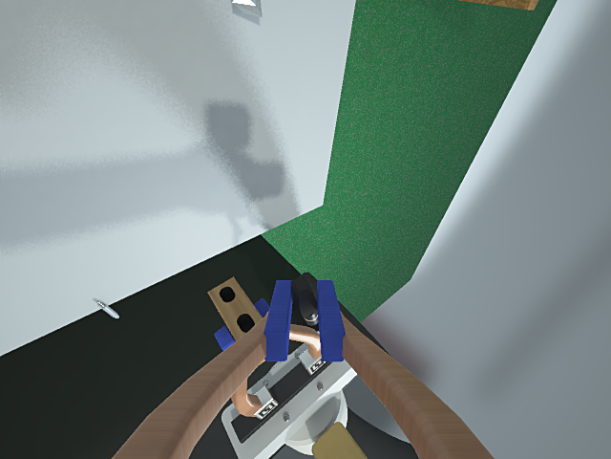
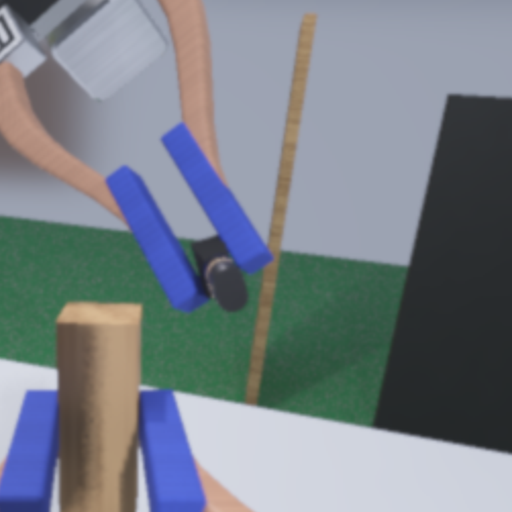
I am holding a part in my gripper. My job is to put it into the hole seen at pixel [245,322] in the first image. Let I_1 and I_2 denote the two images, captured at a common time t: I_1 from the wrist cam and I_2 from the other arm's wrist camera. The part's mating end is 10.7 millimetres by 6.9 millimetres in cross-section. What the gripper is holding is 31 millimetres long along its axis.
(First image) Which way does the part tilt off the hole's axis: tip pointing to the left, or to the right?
right
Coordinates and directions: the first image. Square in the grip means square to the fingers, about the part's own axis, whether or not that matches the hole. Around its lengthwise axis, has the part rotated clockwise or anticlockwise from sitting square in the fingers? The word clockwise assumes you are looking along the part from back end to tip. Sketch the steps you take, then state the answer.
Across its tip, its midline runs from (304, 318) to (317, 312)
Square in the fingers, that would run from (304, 315) to (317, 315)
So it's rolled about 20° anticlockwise
Final answer: anticlockwise
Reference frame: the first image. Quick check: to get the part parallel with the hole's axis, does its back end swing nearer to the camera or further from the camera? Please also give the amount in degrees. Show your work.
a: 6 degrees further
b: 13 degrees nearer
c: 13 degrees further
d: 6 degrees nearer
If it were straight, the part would be seen about 30° from end-on
It's seen about 24° from end-on
Its back end leans 30 - 24 = 6° nearer to the camera, so its tip points further from the camera
Final answer: a
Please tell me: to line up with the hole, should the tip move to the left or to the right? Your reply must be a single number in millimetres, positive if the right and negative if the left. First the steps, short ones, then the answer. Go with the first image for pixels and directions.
Tip at (310, 315), hole at (245, 322)
Gap along the axis ≈ 0.7 mm
Pushed straight in, it lands at (311, 316)
Its miss has a component of 64.3 px to the right
Scale that way ≈ 2.07 px/mm
Offset = 64.3 / 2.07 = 31.1 mm
Final answer: -31.1
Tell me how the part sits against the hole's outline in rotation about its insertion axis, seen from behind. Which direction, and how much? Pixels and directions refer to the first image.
Clockwise, 17 degrees
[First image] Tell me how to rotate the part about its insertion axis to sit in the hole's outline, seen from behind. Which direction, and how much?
Counterclockwise, 17 degrees
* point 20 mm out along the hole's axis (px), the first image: (234, 300)
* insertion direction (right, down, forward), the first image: [0.10, 0.72, 0.68]
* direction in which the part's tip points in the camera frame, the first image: [0.15, 0.63, 0.76]
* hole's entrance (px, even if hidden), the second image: (104, 365)
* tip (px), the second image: (231, 290)
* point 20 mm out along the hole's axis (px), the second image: (112, 337)
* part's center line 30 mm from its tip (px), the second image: (206, 256)
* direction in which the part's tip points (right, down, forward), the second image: [0.01, 0.28, -0.96]
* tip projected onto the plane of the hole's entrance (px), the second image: (231, 290)
